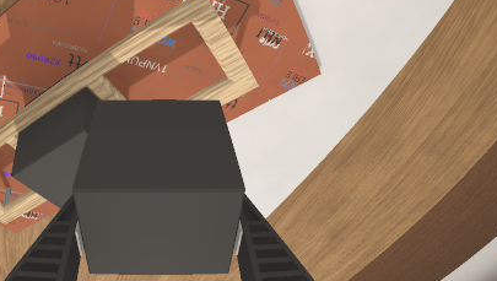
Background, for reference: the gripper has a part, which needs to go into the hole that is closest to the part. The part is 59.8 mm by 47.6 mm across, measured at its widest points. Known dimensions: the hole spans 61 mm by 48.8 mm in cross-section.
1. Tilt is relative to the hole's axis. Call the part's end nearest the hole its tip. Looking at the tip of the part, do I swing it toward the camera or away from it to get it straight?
Toward
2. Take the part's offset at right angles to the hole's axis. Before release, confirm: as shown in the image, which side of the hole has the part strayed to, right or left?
Left
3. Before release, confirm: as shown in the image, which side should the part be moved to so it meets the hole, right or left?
Right
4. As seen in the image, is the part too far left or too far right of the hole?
Too far left
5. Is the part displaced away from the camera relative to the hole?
Yes
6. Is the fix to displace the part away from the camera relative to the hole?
No
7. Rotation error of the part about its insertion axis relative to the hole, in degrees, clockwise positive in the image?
+33.0
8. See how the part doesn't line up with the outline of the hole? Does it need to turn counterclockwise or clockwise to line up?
counterclockwise
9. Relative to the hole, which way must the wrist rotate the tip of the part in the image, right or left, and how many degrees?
Left, 4.7 degrees
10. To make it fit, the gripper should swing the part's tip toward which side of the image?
Left
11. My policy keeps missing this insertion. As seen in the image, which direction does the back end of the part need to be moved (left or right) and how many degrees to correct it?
Right, 4.7 degrees
